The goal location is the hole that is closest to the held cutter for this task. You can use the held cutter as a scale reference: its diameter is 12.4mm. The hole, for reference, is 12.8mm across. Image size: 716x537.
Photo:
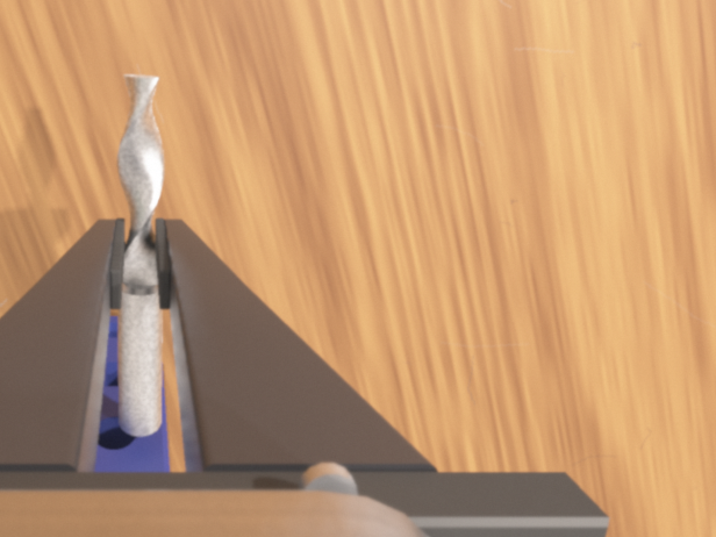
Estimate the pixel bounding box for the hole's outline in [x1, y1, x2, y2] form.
[92, 416, 136, 449]
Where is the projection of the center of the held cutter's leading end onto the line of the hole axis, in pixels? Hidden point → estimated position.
(114, 419)
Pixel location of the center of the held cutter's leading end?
(139, 423)
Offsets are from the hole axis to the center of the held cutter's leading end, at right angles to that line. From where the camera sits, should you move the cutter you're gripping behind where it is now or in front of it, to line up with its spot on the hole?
Behind
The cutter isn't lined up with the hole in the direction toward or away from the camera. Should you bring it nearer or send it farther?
Farther
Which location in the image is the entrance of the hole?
(114, 432)
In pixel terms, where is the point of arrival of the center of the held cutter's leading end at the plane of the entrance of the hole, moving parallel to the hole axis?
(139, 437)
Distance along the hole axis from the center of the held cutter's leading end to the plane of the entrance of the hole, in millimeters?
4.6 mm
